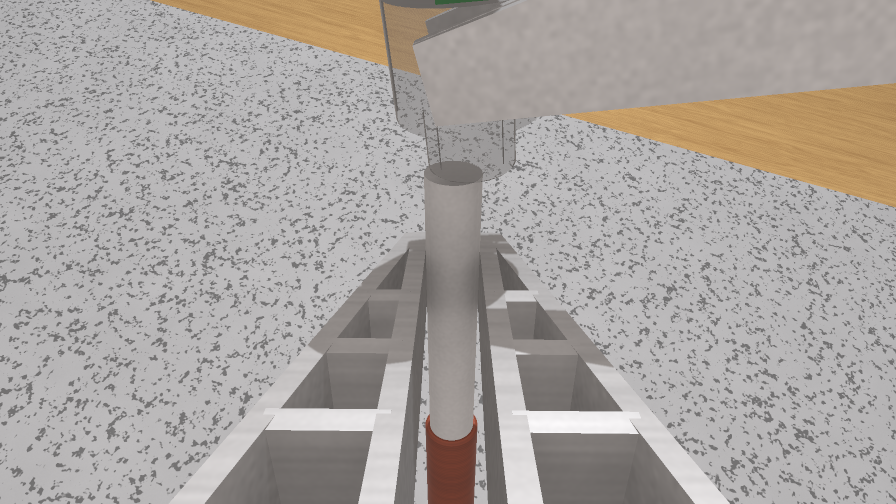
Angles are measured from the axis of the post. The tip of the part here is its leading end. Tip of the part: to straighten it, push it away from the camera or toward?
Toward

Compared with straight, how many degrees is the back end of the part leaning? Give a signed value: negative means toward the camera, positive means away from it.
-3°

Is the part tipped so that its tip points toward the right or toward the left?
Its tip points toward the right.

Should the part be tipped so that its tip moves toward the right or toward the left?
Its tip should move toward the left.

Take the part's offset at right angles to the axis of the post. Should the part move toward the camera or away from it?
away

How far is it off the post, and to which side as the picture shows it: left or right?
2.9 mm to the right
